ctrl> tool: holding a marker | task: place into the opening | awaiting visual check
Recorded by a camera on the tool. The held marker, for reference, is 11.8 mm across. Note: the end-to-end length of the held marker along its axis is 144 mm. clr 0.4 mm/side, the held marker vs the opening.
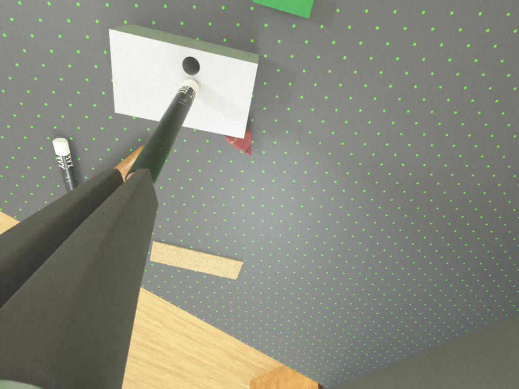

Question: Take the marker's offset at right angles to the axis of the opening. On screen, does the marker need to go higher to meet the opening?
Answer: Yes
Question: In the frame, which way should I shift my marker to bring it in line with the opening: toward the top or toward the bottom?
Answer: top
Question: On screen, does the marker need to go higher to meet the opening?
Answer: Yes
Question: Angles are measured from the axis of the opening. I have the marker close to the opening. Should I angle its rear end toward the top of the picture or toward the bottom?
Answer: Top
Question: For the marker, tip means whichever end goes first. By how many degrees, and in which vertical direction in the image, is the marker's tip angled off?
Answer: 5° up
